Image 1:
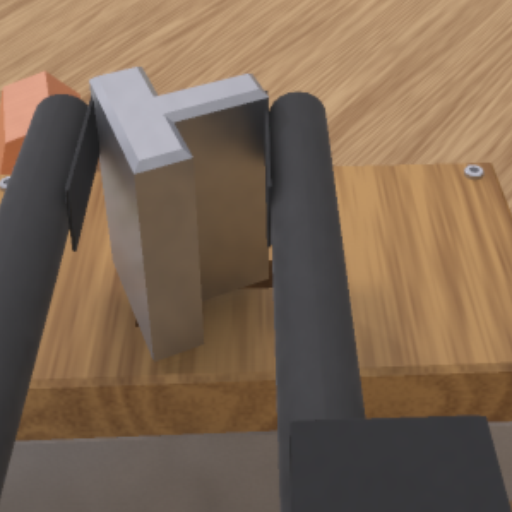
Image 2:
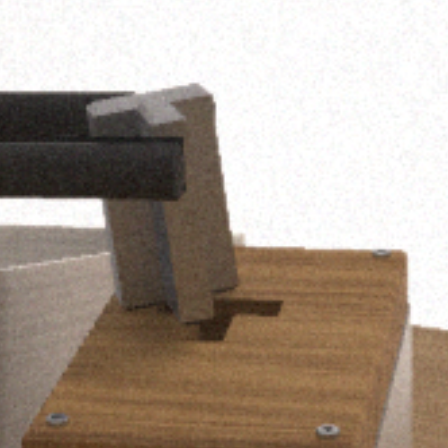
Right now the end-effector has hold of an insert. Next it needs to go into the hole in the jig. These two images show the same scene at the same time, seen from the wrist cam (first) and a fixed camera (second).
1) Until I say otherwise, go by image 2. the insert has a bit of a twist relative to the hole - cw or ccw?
ccw
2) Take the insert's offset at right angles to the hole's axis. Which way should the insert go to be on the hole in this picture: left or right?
right
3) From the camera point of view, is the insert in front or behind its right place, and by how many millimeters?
Behind, 2.9 mm
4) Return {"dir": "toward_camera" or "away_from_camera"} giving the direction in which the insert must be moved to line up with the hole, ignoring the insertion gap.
{"dir": "toward_camera"}
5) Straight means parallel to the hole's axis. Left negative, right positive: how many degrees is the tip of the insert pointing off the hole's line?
6°
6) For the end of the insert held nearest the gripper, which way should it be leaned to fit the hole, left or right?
right
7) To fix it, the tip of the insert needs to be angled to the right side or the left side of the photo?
It needs to be angled to the left side.
